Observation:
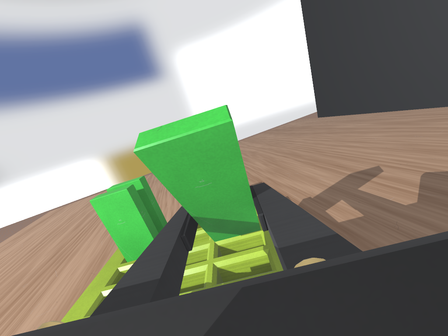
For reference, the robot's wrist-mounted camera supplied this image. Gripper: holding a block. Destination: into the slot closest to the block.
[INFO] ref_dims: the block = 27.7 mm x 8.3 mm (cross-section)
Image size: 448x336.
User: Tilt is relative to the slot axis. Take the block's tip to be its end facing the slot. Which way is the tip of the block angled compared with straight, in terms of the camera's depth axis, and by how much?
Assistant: Away from the camera, 30°

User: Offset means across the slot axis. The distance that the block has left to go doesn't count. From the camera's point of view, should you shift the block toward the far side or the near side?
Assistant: The far side

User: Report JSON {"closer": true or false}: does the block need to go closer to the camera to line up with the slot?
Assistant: {"closer": false}

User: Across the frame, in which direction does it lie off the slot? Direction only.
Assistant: right

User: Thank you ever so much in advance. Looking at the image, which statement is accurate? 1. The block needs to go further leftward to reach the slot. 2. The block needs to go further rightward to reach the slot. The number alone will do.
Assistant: 1

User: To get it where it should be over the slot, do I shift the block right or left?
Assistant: left
